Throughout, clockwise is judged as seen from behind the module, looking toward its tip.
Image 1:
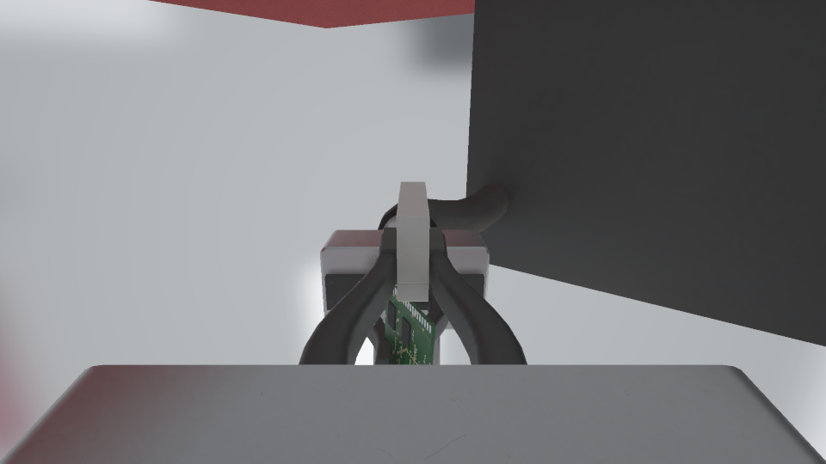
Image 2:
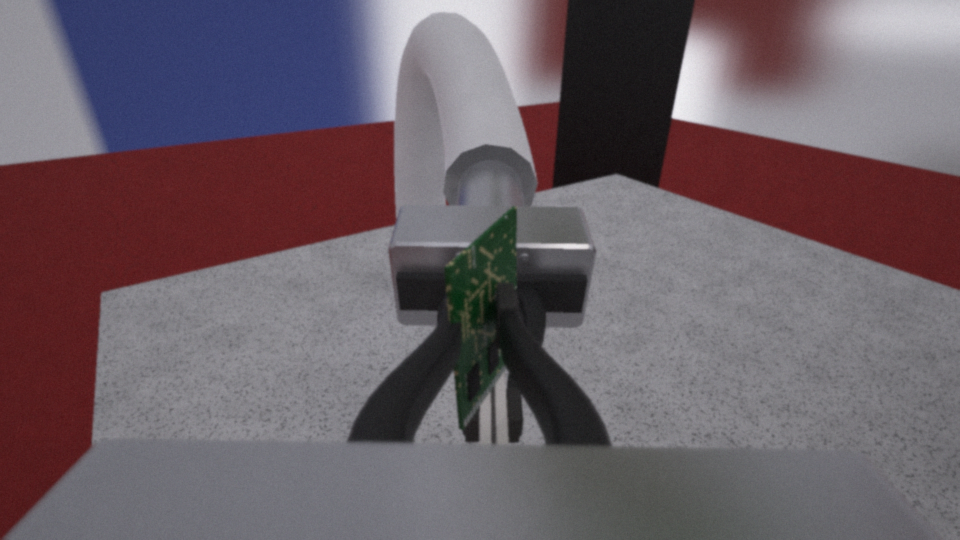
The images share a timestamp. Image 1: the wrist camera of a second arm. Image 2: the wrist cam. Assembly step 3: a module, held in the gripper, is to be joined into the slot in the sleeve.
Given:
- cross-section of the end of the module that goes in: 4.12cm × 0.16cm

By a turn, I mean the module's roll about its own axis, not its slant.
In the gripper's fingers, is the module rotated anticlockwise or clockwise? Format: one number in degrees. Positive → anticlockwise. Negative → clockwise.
-29

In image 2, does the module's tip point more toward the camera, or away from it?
Away
